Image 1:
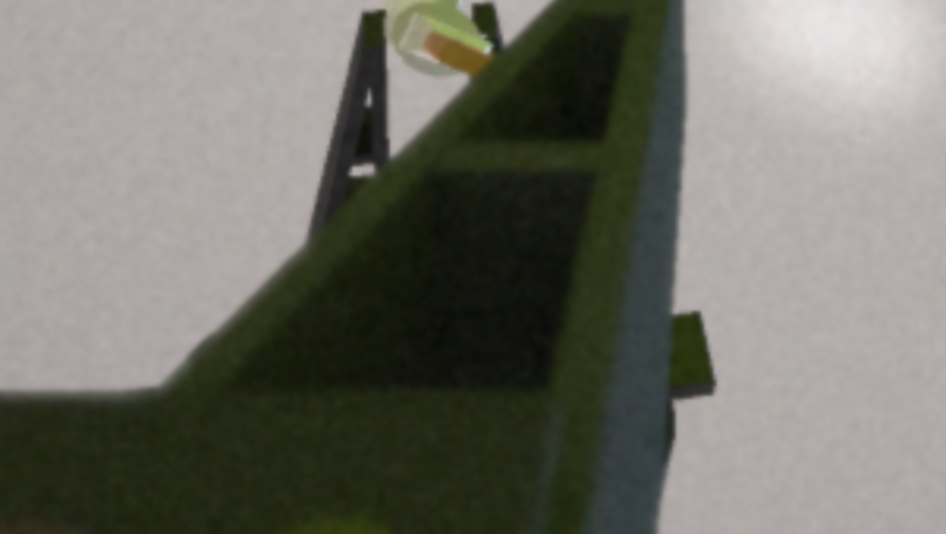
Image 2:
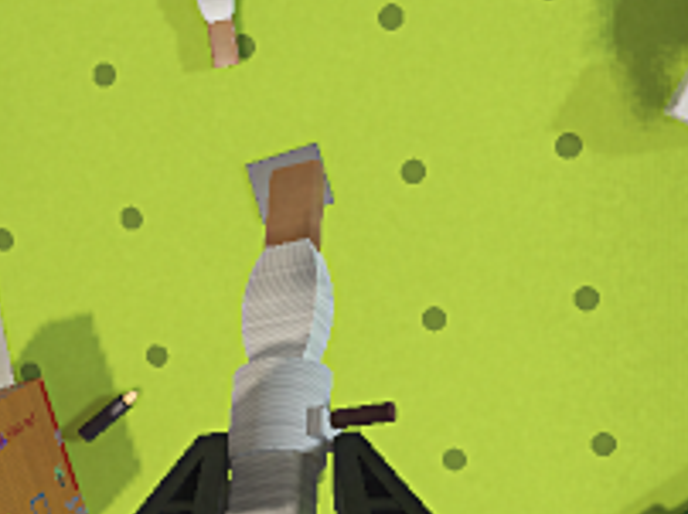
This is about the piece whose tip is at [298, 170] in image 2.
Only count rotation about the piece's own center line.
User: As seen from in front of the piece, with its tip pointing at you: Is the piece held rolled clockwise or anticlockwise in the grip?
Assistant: Clockwise

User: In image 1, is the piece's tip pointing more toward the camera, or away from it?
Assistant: Toward

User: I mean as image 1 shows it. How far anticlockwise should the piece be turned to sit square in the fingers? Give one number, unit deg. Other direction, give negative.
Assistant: 27
